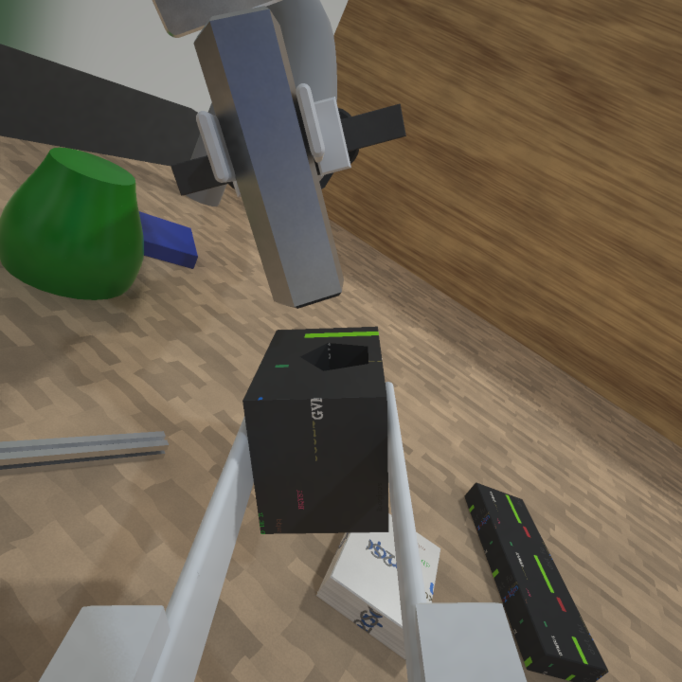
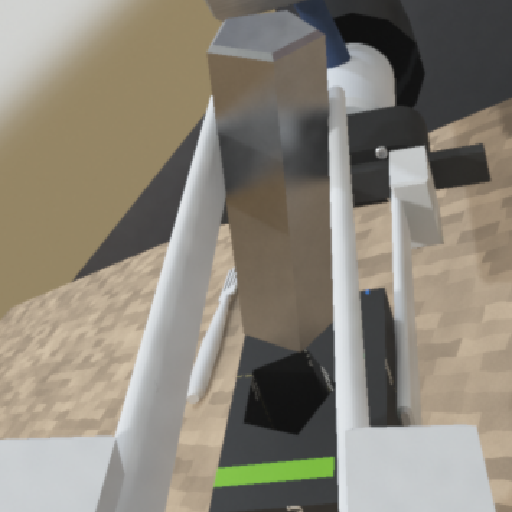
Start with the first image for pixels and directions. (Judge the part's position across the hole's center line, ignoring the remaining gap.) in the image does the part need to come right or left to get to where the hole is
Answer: right
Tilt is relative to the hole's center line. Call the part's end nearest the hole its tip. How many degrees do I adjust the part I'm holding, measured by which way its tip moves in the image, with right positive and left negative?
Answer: -11°
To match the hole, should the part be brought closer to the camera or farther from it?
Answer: Farther
